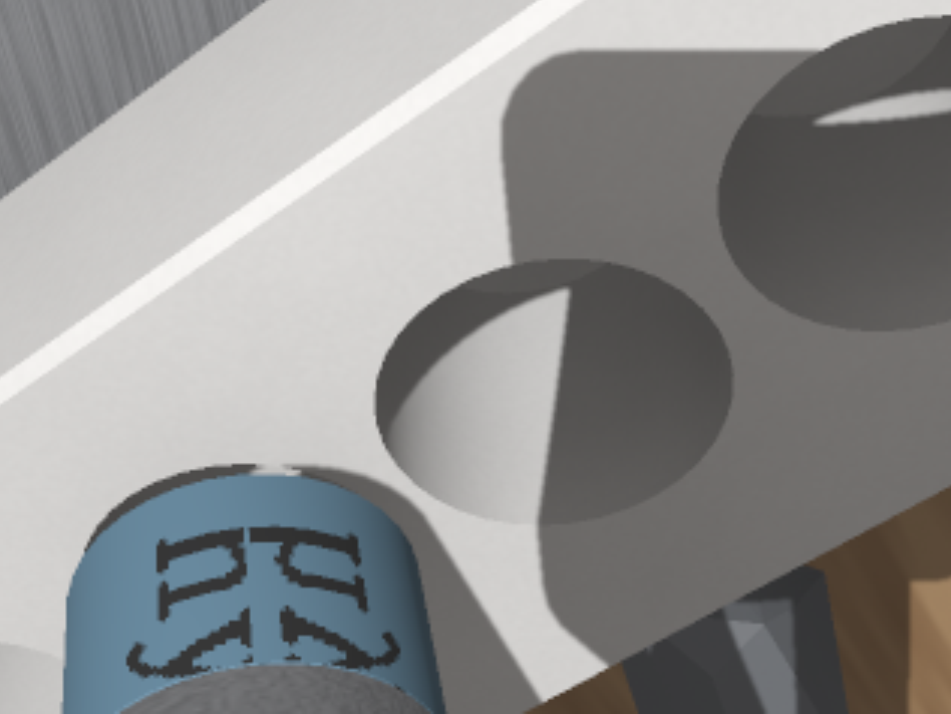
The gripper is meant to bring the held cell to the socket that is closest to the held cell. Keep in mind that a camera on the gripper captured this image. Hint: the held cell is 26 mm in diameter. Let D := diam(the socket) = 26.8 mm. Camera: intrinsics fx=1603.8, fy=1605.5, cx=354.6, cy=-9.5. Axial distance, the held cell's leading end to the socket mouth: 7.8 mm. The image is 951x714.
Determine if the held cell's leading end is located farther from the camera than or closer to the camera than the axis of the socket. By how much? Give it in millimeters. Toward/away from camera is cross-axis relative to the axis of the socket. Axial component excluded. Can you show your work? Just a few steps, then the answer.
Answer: Tip at x=245, y=596, socket at x=247, y=583
Gap along the axis ≈ 7.8 mm
Pushed straight in, it lands at x=249, y=514
Its miss has a component of 70.0 px closer to the camera
Scale that way ≈ 8.75 px/mm
Offset = 70.0 / 8.75 = 8.0 mm
So: 8.0 mm closer

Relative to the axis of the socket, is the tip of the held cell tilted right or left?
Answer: left

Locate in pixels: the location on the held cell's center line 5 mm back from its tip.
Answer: x=249, y=654

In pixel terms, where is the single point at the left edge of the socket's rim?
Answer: x=80, y=578

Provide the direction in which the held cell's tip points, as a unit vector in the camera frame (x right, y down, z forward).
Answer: [-0.12, -0.50, 0.86]

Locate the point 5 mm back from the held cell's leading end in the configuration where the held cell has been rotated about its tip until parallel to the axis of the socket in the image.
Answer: x=242, y=654

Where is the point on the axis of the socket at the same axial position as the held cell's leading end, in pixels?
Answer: x=243, y=667
